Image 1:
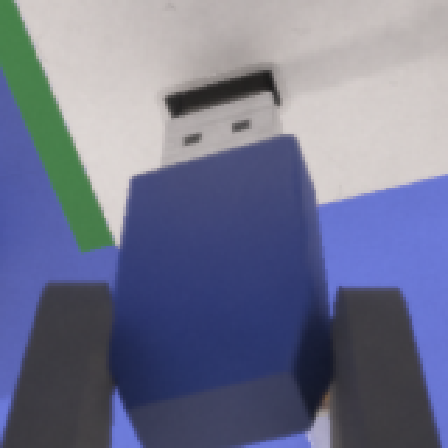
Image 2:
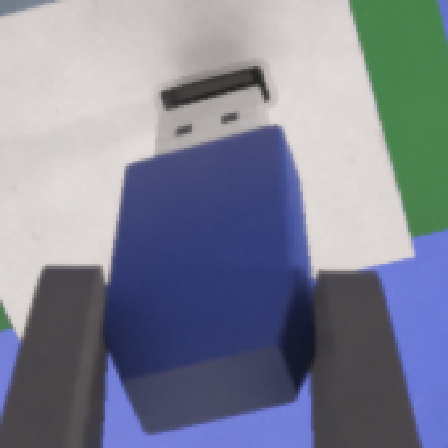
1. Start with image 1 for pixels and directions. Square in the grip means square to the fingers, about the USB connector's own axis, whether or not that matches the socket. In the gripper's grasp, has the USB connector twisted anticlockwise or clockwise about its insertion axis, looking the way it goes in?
Anticlockwise
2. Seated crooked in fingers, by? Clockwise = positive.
-19°
